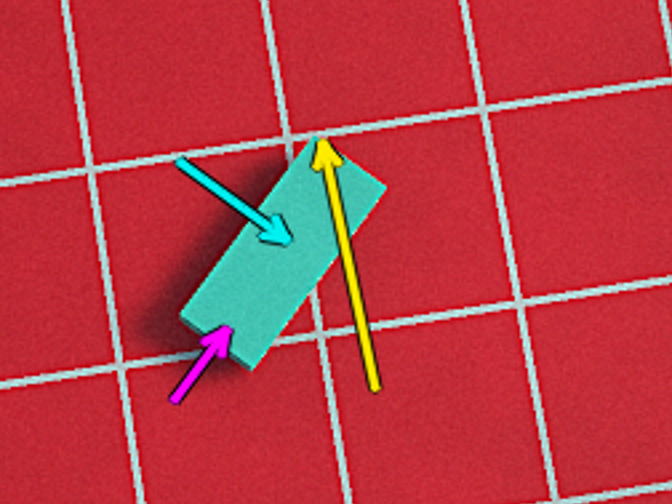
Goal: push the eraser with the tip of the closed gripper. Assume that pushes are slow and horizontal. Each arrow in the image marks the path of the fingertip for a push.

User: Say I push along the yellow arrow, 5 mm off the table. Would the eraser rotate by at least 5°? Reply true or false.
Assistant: true
